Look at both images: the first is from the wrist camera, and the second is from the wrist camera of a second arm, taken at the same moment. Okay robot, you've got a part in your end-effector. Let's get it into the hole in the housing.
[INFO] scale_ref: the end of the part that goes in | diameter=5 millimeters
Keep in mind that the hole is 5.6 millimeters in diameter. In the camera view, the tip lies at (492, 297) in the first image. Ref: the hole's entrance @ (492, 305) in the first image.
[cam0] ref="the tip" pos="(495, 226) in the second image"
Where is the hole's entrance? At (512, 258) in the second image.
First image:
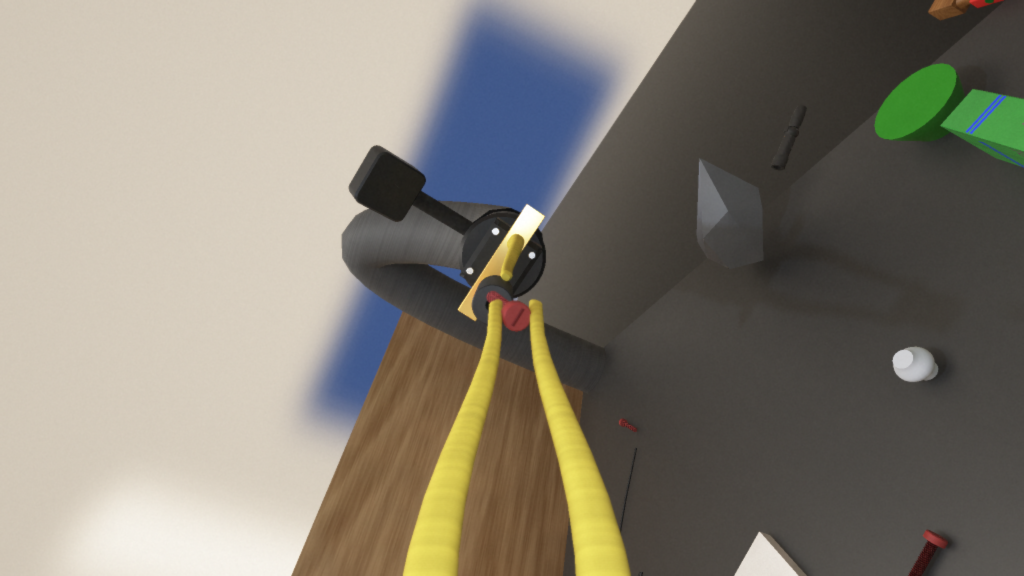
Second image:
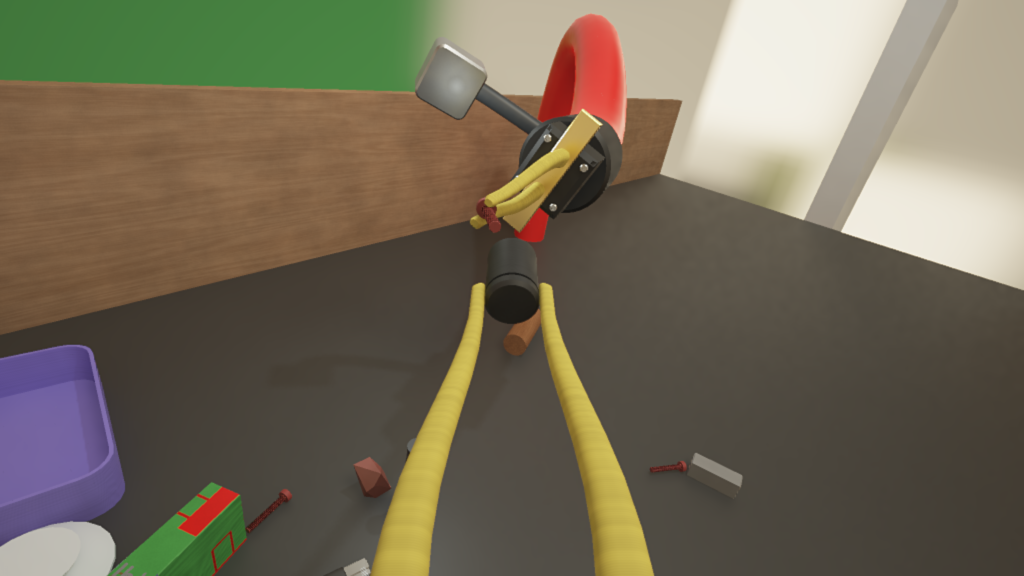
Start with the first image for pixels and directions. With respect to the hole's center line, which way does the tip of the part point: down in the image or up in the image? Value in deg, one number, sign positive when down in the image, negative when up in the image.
0
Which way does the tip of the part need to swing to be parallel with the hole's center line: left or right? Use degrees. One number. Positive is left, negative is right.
-16
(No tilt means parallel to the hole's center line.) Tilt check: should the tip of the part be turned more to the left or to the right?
right
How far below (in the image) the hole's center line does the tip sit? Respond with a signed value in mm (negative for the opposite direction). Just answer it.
-7
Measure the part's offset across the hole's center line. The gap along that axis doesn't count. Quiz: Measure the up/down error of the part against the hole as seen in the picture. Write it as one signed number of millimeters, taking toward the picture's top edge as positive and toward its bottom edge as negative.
+7 mm
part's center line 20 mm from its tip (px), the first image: (505, 307)
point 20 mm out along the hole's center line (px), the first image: (490, 316)
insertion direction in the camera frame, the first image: [0.01, -0.17, 0.98]
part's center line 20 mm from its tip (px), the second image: (489, 215)
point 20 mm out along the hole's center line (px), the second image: (512, 233)
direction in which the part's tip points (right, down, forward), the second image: [0.15, 0.37, -0.92]
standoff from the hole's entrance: 19 mm
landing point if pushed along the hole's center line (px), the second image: (493, 251)
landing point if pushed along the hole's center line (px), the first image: (494, 288)
